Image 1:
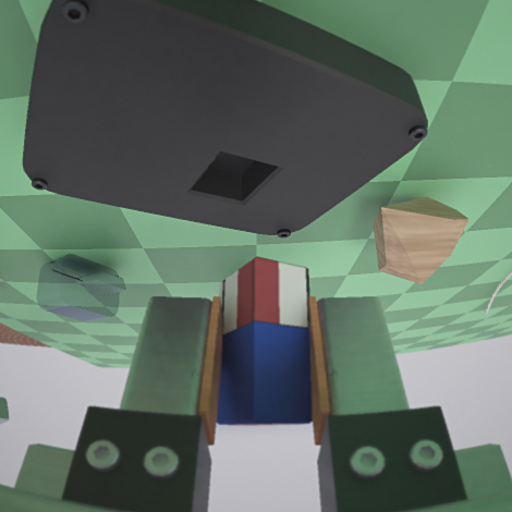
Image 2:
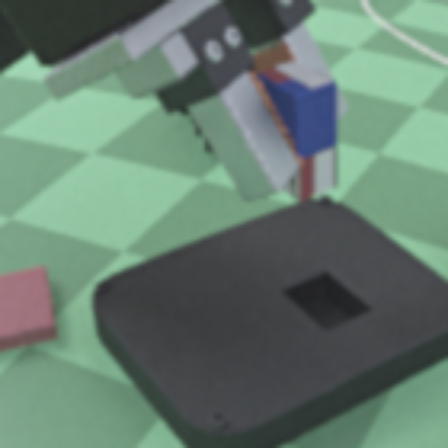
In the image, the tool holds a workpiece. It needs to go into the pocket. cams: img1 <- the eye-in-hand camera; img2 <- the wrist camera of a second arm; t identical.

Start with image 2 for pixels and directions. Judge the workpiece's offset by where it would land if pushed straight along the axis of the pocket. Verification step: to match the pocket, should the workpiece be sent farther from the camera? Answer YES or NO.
NO

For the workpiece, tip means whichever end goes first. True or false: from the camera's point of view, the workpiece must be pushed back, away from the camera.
False

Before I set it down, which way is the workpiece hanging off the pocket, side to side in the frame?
Left

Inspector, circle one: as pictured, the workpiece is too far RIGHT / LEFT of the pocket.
Left

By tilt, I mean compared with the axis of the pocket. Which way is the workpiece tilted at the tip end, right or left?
Right

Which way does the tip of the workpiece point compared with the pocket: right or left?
Right

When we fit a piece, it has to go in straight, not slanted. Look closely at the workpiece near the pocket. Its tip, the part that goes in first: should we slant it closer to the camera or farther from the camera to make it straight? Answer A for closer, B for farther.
A

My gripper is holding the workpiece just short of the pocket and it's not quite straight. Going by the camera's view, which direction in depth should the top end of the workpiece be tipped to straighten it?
Away from the camera

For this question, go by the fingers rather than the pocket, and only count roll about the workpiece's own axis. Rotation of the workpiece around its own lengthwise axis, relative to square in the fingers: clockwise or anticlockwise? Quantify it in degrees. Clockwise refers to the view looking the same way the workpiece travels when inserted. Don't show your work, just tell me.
29.1° clockwise
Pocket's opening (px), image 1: [233, 181]
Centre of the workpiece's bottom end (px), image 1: [262, 273]
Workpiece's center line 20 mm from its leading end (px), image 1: [262, 372]
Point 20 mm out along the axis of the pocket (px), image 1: [235, 254]
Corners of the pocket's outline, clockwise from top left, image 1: [221, 153], [279, 169], [242, 204], [190, 192]
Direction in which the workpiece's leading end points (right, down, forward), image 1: [0.00, -0.85, 0.53]
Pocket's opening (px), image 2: [326, 297]
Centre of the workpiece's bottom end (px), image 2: [299, 182]
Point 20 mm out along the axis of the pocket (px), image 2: [331, 235]
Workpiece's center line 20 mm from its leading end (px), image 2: [297, 113]
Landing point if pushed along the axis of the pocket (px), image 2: [295, 273]
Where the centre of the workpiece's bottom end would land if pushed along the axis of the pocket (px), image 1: [255, 153]
